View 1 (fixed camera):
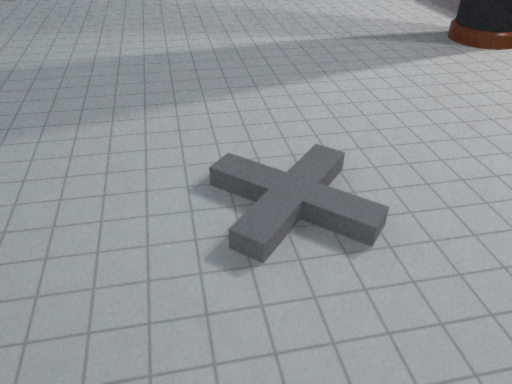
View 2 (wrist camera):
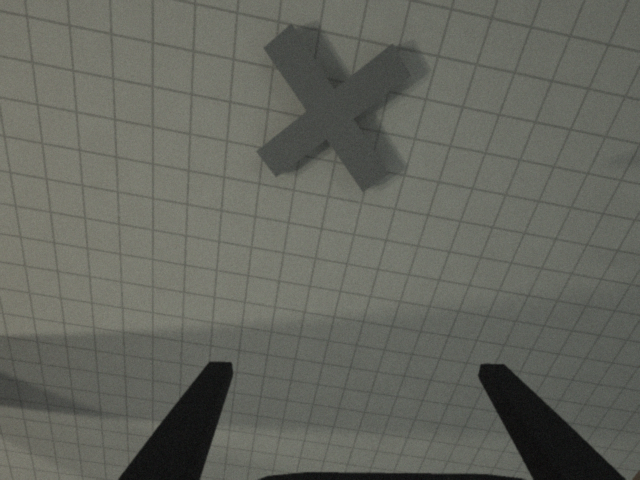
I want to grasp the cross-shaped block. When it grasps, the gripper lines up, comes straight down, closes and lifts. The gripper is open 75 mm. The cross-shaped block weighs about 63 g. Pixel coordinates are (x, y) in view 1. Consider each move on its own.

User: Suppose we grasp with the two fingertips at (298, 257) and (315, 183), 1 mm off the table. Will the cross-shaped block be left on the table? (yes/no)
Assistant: yes

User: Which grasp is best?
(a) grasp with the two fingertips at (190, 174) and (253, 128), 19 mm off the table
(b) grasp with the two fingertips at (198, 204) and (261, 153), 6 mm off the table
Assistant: (b)

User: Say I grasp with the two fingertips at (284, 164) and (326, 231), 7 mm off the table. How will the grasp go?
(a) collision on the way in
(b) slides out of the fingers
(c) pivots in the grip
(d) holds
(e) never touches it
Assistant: d

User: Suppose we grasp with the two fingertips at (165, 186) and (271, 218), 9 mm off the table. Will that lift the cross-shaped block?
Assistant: No.

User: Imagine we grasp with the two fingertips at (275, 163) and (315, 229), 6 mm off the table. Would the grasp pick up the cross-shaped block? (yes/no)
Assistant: yes

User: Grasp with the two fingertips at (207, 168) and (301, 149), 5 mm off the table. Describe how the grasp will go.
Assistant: A finger catches its edge, and pushes it aside.

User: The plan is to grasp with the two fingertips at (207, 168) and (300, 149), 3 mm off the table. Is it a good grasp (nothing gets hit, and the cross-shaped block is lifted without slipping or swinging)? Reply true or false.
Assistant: false

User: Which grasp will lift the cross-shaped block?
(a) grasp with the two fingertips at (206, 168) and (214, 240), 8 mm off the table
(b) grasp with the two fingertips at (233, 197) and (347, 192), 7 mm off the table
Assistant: (b)
